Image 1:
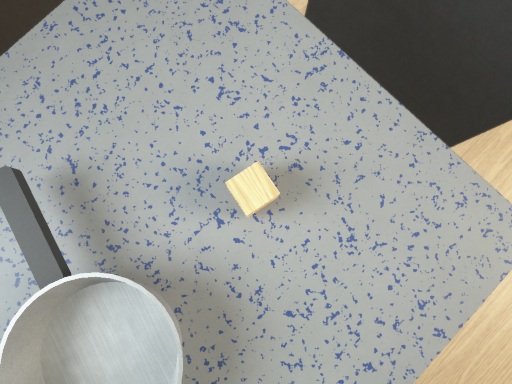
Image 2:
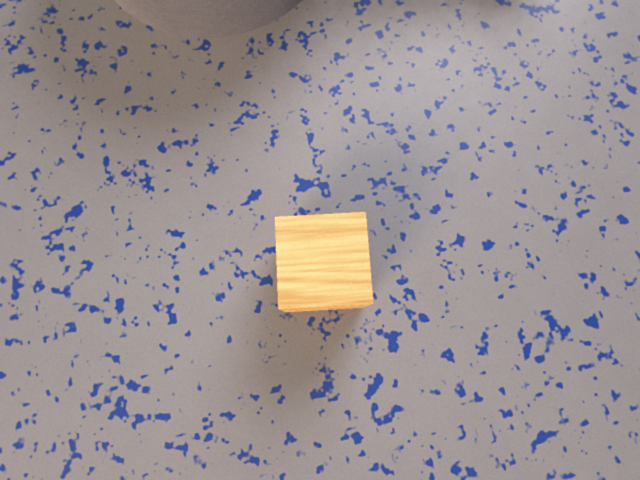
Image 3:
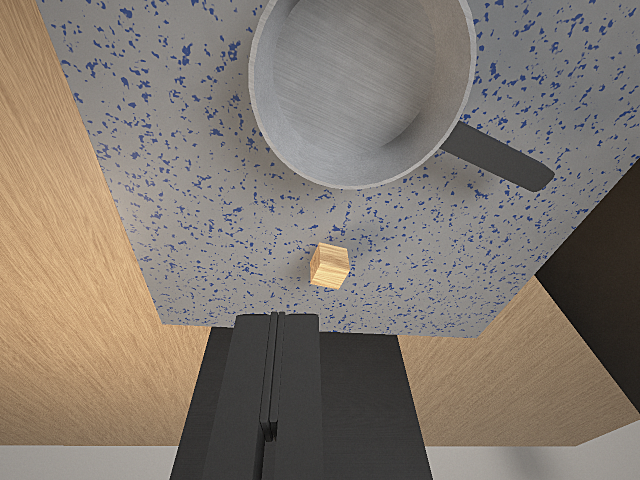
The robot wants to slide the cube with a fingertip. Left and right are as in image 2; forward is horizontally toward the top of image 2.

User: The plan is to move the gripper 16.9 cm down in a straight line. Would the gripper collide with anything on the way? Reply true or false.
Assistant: true
